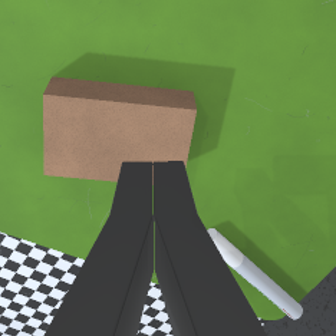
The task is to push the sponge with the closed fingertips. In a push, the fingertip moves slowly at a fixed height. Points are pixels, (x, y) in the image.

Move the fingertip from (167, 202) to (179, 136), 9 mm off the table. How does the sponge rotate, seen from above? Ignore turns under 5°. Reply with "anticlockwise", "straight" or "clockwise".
anticlockwise
